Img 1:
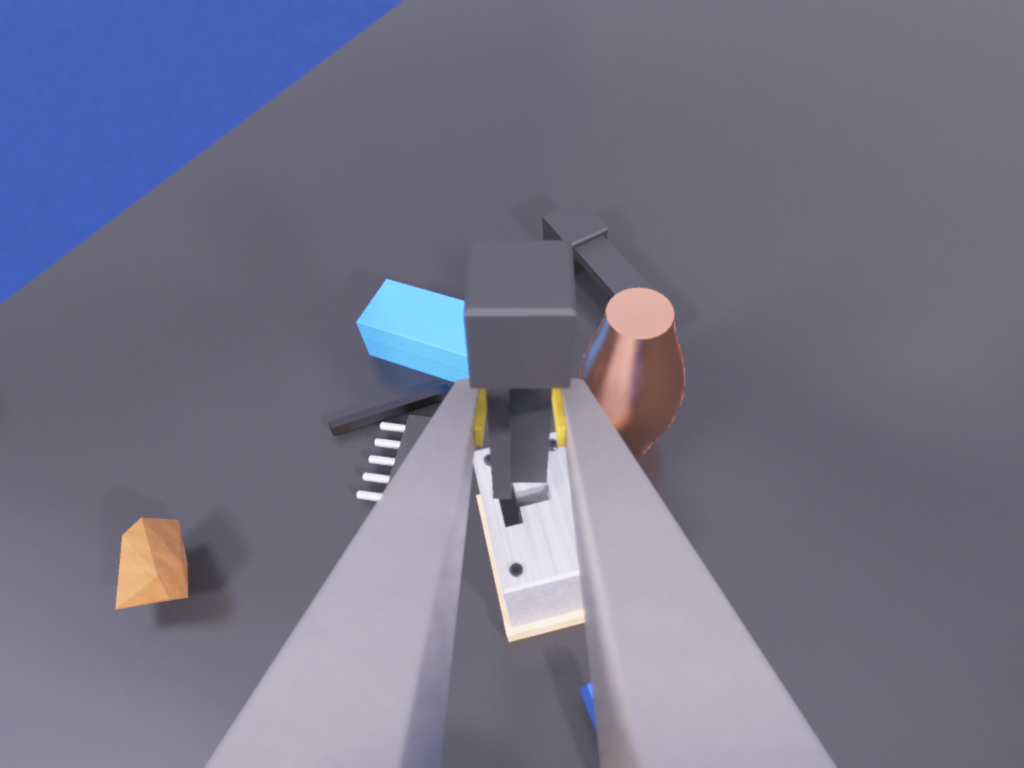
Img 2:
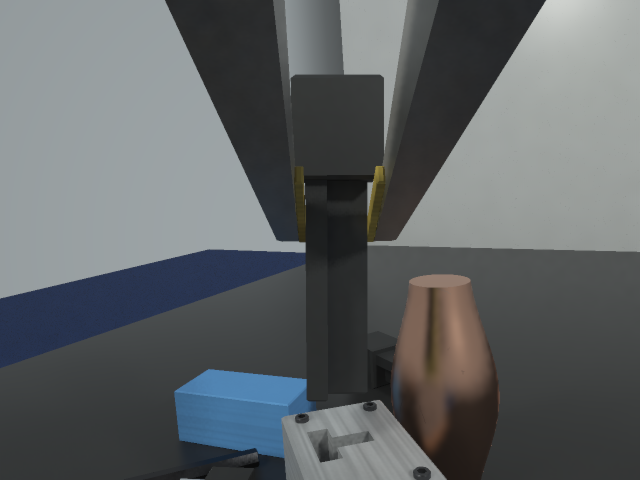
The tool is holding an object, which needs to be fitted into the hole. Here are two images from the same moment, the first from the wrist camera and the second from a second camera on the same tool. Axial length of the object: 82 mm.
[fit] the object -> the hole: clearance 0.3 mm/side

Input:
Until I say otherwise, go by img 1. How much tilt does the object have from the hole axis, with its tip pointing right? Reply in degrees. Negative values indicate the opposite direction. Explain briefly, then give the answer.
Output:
Tip at (520, 476)
50 mm back along its center line: (520, 371)
If it were straight, that would be at (506, 383)
The difference has a component of 14.6 px right
At about 4.12 px/mm, that's 14.6 / 4.12 = 3.5 mm
Its back end leans asin(3.5 / 50) = 4° that way, so its tip points left
=> -4

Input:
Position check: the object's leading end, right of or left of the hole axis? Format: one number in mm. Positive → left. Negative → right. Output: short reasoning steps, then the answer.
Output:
Tip at (520, 476), hole at (524, 497)
Gap along the axis ≈ 14.2 mm
Pushed straight in, it lands at (522, 496)
Its miss has a component of 1.8 px left
Scale that way ≈ 3.13 px/mm
Offset = 1.8 / 3.13 = 0.6 mm
=> +0.6

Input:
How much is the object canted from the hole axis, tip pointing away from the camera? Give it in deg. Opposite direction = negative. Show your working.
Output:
If it were straight, the object would be seen about 27° from end-on
It's seen about 30° from end-on
Its back end leans 30 - 27 = 3° away from the camera, so its tip points toward the camera
=> -3

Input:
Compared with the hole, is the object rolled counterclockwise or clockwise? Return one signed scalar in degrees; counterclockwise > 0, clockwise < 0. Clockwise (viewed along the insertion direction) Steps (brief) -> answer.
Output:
Across its tip, its midline runs from (495, 476) to (544, 476)
Matched to the hole, that would run from (496, 481) to (543, 471)
So it's rolled about 13° clockwise
=> -13

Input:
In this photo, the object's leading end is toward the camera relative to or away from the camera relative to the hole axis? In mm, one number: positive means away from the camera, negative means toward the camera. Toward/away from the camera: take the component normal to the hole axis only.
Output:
+0.5
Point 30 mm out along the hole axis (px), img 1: (518, 452)
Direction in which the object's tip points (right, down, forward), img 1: [0.01, 0.62, 0.78]
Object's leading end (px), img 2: (336, 391)
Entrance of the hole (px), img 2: (342, 441)
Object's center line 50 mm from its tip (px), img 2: (336, 206)
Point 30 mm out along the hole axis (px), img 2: (335, 335)
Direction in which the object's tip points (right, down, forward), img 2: [0.01, 1.00, 0.06]
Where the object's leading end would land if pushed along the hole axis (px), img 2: (340, 440)
